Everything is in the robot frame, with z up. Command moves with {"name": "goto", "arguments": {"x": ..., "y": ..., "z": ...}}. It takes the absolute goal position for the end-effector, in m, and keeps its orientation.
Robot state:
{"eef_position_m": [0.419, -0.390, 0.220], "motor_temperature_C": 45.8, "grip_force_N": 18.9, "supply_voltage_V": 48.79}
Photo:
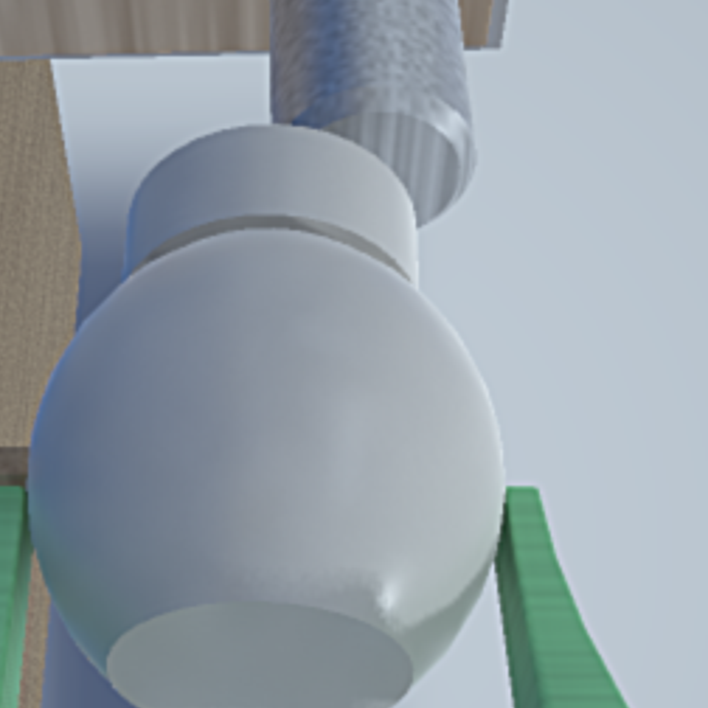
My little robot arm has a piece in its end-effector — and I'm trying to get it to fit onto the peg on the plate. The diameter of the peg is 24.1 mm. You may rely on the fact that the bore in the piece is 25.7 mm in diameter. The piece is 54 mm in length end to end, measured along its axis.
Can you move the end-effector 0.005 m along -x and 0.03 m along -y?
{"name": "goto", "arguments": {"x": 0.414, "y": -0.420, "z": 0.220}}
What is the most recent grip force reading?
18.9 N
